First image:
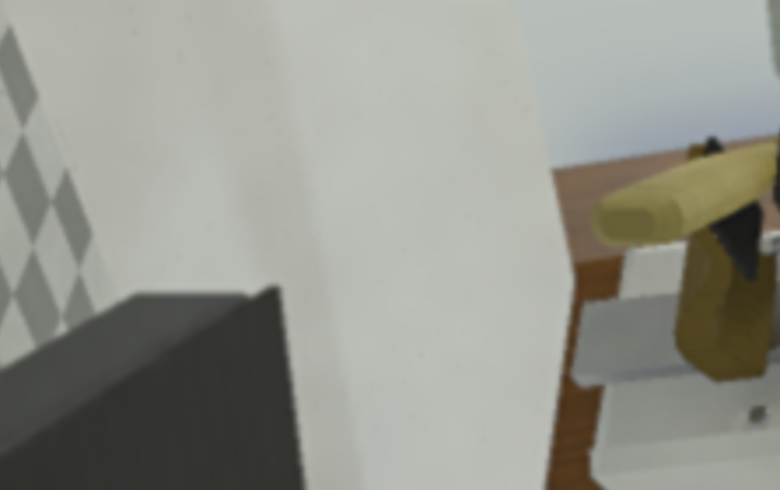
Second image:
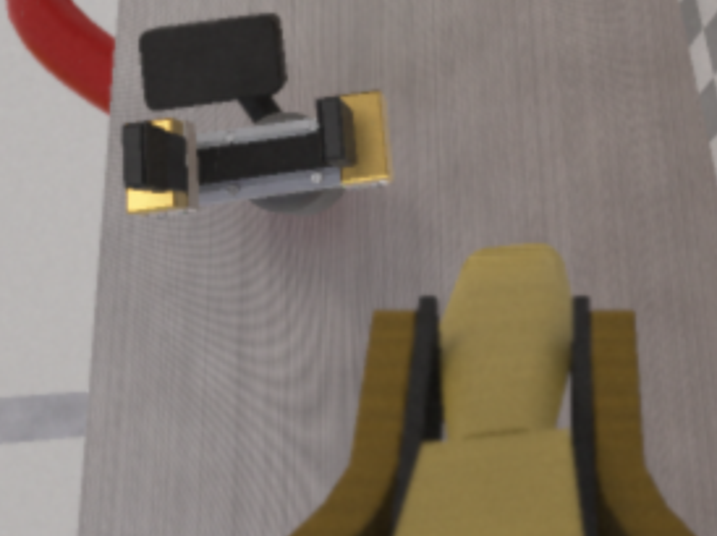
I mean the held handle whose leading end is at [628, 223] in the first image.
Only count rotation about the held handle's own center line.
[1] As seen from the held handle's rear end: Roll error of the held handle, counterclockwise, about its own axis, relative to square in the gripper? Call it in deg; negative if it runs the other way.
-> 5
